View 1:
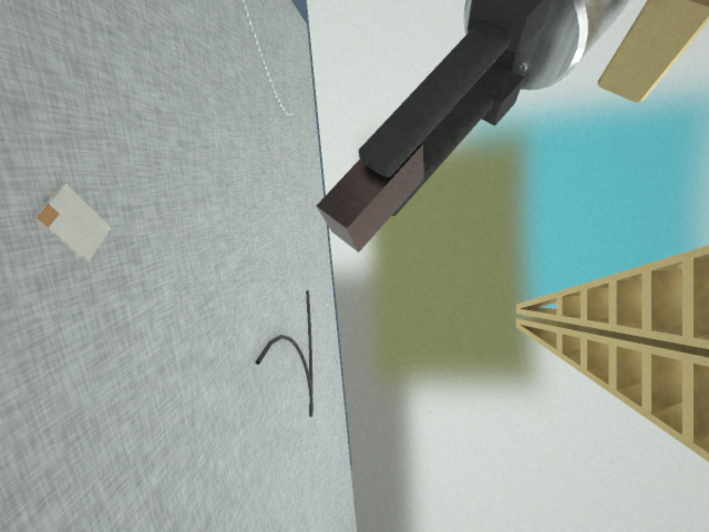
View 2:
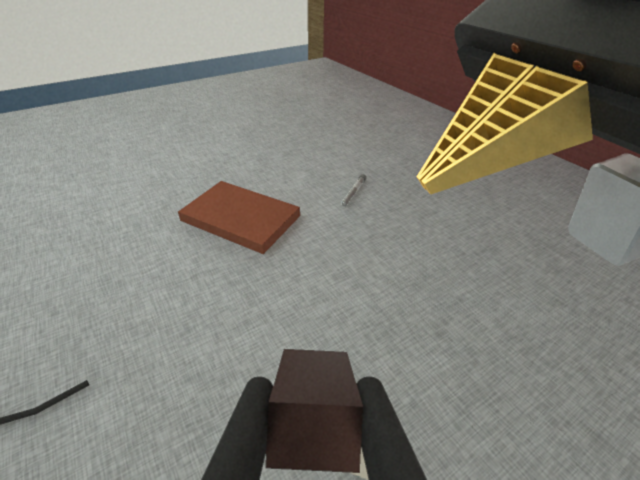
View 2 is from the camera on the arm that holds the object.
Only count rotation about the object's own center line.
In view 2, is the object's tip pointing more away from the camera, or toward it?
away

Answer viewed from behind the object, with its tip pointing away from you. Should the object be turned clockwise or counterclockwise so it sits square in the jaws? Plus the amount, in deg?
2.9° counterclockwise

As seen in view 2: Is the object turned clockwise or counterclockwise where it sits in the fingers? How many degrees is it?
2.9° clockwise
